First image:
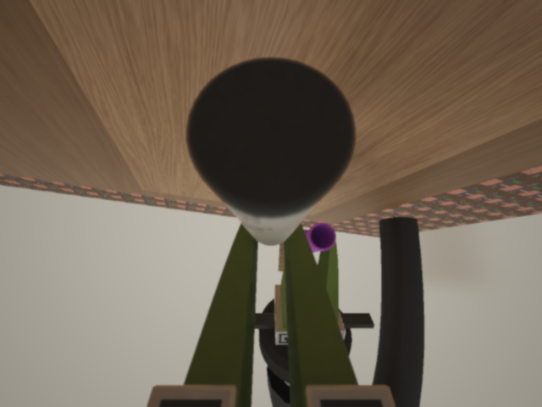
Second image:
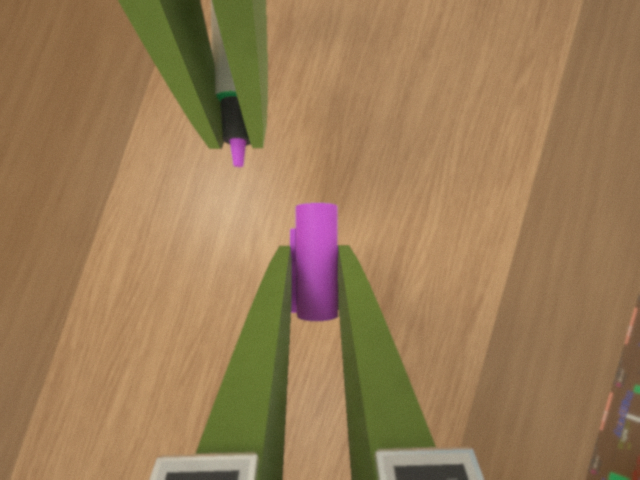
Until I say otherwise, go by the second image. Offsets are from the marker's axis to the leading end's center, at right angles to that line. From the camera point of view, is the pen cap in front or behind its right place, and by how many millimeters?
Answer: In front, 5.7 mm

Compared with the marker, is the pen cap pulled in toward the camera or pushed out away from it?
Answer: Pulled in

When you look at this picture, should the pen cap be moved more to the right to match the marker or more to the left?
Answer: left

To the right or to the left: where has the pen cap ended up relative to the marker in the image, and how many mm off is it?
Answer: To the right, 32.3 mm

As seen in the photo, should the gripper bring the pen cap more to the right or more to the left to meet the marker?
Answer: It should bring it more to the left.
